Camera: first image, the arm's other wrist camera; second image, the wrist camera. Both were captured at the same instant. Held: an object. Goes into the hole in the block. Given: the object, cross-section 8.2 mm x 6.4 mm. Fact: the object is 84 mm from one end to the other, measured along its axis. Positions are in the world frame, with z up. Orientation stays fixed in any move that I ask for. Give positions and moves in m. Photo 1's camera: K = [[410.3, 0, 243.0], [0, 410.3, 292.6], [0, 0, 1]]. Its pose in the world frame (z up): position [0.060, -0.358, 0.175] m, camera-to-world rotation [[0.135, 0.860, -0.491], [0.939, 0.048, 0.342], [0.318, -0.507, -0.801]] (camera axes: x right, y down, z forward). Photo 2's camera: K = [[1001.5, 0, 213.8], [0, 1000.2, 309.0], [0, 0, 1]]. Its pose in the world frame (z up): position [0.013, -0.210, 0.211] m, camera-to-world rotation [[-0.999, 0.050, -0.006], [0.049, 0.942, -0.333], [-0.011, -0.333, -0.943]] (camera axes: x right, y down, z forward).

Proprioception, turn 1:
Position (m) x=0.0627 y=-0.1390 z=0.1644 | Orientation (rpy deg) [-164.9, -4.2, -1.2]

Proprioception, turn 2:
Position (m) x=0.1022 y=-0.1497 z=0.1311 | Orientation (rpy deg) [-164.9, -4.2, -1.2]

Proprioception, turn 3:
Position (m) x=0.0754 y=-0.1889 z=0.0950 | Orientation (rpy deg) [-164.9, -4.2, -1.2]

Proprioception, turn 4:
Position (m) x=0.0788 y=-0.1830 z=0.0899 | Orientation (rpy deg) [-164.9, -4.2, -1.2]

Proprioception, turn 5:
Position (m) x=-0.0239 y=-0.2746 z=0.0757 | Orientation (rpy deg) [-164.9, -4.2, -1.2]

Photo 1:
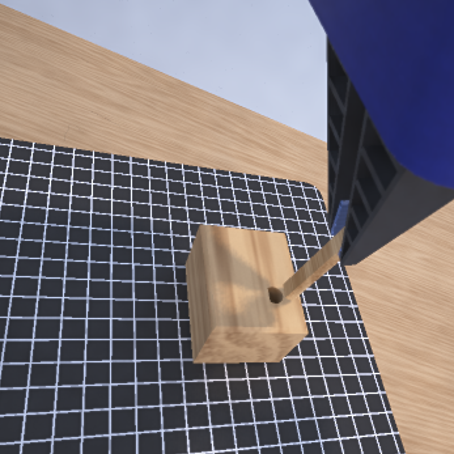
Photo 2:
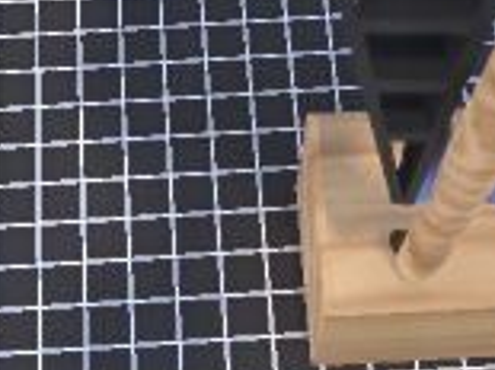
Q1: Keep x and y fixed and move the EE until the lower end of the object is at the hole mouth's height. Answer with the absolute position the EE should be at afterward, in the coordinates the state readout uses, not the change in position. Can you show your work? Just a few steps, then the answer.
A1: Now at x=-0.0239 y=-0.2746 z=0.0757
Move by x=0.0000 y=0.0000 z=-0.0034
x: -0.0239 + 0.0000 = -0.0239
y: -0.2746 + 0.0000 = -0.2746
z: 0.0757 - 0.0034 = 0.0723
Final answer: x=-0.0239 y=-0.2746 z=0.0723
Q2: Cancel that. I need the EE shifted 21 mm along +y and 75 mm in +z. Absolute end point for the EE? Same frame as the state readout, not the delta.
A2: x=-0.0239 y=-0.2536 z=0.1507
